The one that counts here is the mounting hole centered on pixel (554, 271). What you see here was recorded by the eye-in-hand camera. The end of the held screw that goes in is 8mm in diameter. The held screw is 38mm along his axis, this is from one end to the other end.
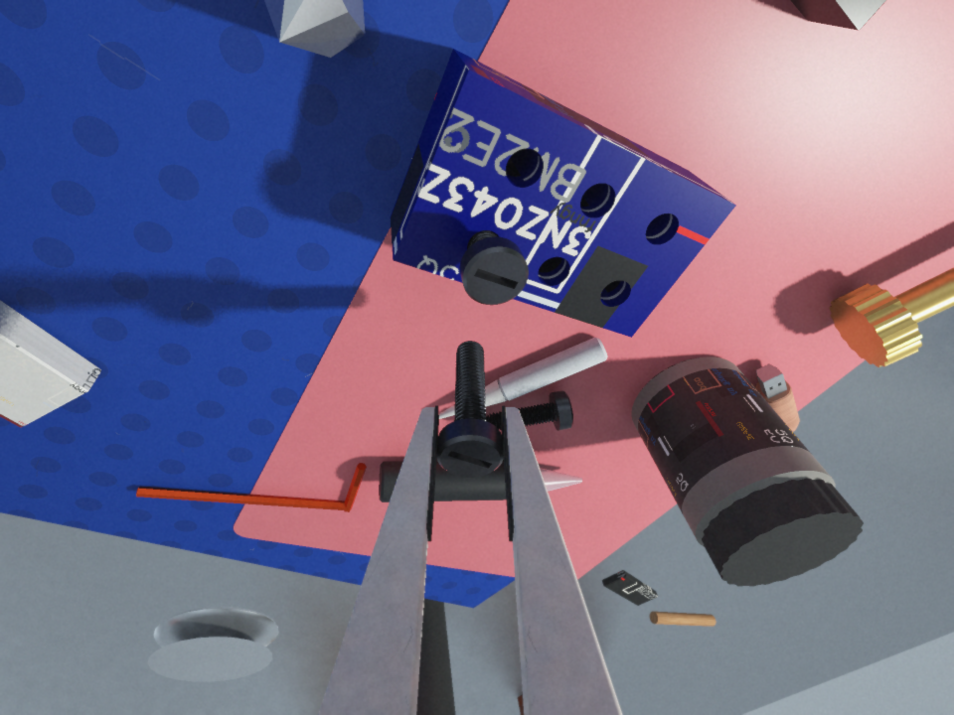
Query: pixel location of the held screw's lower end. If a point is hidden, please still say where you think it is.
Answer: [470, 350]
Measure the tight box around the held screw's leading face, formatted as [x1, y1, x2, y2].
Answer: [456, 340, 483, 360]
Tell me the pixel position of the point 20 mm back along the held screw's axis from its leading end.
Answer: [470, 401]
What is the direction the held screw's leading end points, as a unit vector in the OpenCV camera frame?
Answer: [0.00, -0.65, 0.76]
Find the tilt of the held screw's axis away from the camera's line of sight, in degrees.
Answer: 40.1
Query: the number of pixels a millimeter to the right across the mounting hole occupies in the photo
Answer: 3.8
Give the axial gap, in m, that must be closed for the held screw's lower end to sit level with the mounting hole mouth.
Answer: 0.0023 m
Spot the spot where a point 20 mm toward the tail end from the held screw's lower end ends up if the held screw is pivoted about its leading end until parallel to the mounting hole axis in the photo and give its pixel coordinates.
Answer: [481, 400]
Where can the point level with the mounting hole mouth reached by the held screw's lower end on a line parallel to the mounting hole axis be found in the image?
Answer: [469, 345]
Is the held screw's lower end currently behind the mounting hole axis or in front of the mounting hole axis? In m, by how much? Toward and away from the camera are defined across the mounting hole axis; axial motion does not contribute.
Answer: 0.0136 m behind
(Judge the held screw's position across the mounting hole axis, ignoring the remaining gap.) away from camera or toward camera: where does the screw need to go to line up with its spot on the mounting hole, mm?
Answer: toward camera, 13.6 mm
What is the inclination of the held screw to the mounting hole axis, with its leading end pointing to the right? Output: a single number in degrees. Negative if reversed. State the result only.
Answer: +8.2
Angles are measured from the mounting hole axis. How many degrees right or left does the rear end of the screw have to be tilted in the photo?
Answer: 8.2° right.
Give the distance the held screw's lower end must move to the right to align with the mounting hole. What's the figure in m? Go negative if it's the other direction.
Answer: +0.0290
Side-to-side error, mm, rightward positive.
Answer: -29.0 mm
